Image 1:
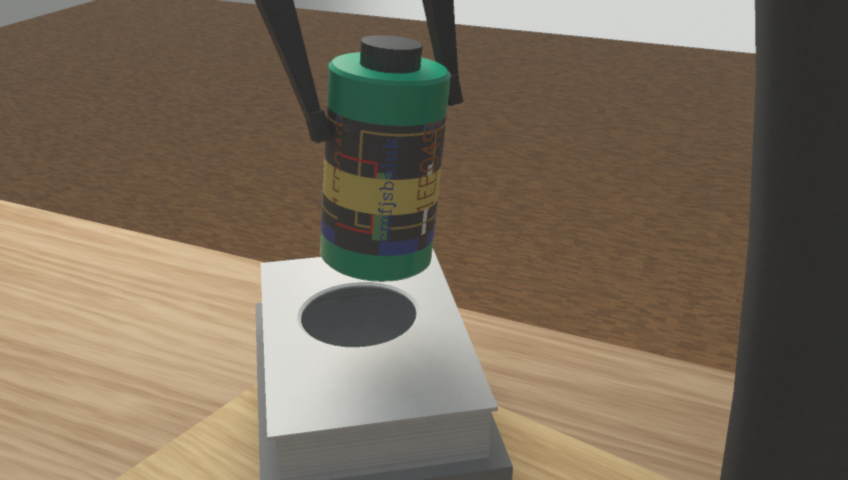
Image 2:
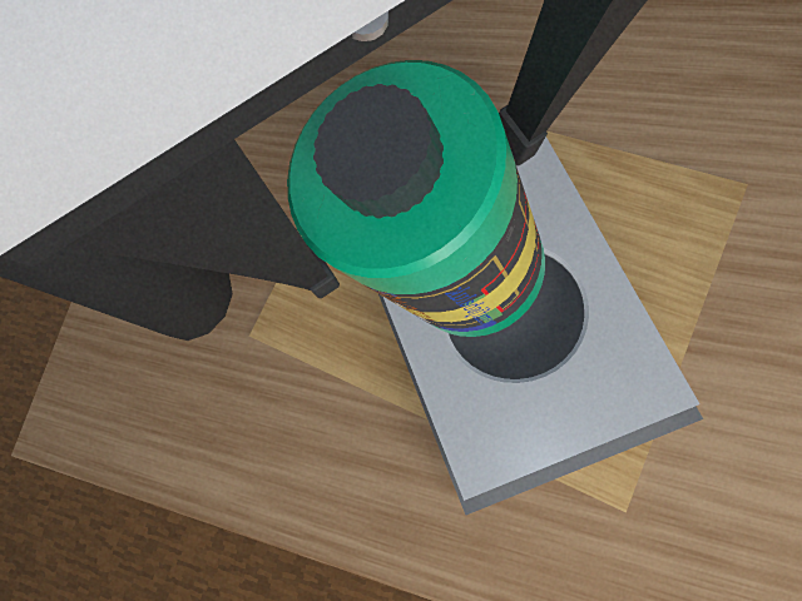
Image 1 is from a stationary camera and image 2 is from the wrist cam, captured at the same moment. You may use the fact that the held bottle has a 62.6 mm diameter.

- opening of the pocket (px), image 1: (358, 312)
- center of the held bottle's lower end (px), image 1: (375, 257)
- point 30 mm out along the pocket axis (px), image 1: (356, 268)
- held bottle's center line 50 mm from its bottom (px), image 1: (382, 174)
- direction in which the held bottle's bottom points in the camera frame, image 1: [-0.09, 0.90, 0.42]
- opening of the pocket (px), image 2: (512, 310)
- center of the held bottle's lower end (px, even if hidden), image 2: (473, 267)
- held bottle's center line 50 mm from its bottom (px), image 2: (444, 232)
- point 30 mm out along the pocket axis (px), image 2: (509, 293)
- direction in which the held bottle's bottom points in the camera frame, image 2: [0.33, 0.20, 0.92]
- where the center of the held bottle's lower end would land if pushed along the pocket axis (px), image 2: (482, 295)
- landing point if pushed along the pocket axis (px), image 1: (378, 323)

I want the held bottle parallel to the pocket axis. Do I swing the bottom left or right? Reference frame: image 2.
left

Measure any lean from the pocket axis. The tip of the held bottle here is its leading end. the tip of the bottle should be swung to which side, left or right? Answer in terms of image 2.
left

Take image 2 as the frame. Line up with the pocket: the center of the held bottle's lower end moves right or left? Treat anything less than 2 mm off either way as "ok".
right

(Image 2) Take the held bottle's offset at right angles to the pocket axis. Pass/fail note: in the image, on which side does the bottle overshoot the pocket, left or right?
Left

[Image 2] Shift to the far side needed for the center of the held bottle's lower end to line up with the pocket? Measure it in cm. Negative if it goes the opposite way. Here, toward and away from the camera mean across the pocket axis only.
-1.18

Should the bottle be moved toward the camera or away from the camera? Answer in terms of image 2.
toward the camera

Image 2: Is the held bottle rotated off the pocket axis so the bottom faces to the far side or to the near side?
far side

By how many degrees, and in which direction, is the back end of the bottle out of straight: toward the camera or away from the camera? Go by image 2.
3°, toward the camera

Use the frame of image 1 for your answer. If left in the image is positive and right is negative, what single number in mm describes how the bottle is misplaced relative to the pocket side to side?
-11.5 mm

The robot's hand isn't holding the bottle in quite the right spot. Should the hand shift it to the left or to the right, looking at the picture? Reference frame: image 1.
It should shift it to the left.
